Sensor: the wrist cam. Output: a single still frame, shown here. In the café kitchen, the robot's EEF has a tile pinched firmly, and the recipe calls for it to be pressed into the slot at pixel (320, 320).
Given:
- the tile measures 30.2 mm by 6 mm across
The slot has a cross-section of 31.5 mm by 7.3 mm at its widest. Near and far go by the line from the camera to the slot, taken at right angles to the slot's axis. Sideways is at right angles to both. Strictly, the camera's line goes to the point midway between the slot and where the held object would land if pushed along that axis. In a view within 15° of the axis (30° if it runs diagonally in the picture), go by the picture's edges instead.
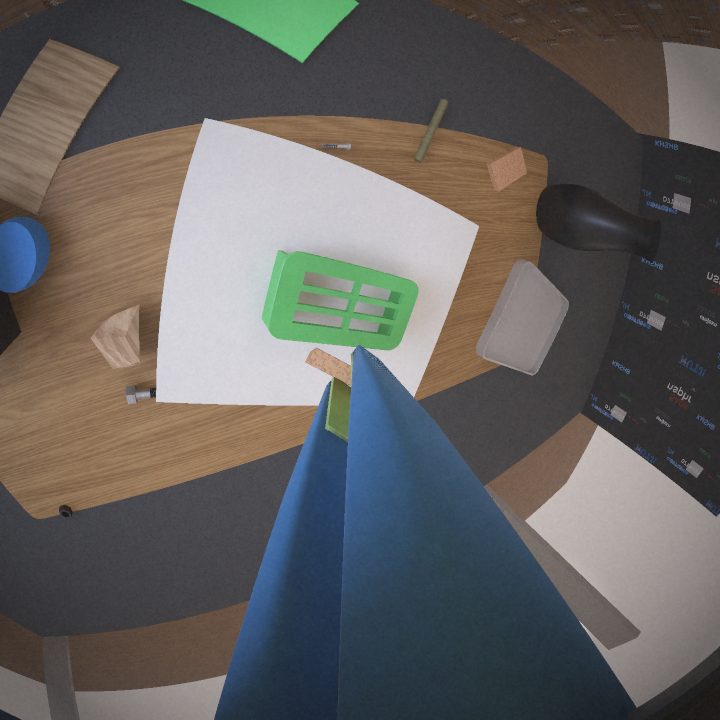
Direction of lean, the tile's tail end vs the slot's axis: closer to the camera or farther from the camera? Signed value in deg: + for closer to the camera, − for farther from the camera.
33
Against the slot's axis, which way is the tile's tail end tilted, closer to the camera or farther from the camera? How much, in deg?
33° closer
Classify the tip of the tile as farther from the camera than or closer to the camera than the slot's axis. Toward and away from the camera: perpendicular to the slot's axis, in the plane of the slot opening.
farther
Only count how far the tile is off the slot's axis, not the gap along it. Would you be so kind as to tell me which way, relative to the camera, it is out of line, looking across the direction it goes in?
Away from the camera
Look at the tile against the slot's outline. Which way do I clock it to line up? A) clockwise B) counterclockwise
B
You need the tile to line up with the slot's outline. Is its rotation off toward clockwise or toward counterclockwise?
It's off toward clockwise.
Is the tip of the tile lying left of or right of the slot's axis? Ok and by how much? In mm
13.2 mm left
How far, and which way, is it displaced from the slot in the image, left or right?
13.2 mm left
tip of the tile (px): (333, 370)
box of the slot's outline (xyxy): [292, 309, 346, 329]
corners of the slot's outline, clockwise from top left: (295, 309), (346, 317), (342, 329), (292, 322)
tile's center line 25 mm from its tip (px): (340, 372)
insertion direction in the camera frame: [-0.47, -0.45, 0.76]
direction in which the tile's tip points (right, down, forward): [-0.19, 0.00, 0.98]
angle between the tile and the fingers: 20°
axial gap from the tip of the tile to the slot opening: 25.3 mm
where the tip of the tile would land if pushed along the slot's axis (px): (315, 349)
